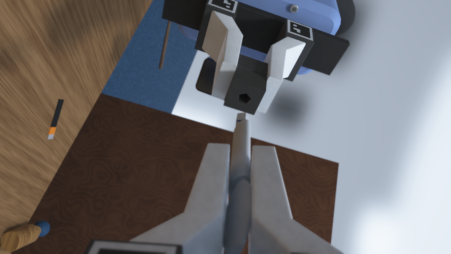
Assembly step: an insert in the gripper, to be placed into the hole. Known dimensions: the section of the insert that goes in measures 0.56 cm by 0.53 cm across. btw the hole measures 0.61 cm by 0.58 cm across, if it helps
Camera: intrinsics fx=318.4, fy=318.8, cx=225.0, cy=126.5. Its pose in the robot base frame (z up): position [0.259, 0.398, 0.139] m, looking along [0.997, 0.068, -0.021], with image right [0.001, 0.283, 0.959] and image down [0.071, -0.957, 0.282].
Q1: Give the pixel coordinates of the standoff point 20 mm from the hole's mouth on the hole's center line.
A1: (239, 128)
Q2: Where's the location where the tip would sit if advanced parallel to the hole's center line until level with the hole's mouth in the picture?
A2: (246, 93)
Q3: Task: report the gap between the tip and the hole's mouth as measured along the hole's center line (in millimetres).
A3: 16.7
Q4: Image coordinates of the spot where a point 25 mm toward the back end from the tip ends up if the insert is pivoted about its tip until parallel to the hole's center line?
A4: (235, 163)
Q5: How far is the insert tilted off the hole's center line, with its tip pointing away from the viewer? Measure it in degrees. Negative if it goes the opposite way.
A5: +15
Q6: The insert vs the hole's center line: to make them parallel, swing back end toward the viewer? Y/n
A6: No
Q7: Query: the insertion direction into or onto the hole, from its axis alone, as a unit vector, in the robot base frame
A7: [0.66, 0.75, -0.08]
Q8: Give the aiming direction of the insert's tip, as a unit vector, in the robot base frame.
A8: [0.83, 0.54, -0.09]
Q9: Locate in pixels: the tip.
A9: (242, 117)
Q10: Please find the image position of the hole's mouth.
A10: (244, 98)
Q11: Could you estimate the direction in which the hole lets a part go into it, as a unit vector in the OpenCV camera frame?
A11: [0.14, -0.69, 0.71]
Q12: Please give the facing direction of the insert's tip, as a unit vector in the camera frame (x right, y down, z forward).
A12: [0.07, -0.49, 0.87]
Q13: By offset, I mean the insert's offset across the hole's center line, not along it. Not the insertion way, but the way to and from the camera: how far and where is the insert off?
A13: 3.3 mm too close to the camera
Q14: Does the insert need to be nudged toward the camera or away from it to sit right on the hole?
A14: Away from it
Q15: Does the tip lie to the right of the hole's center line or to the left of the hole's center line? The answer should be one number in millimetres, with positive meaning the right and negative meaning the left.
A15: +0.6
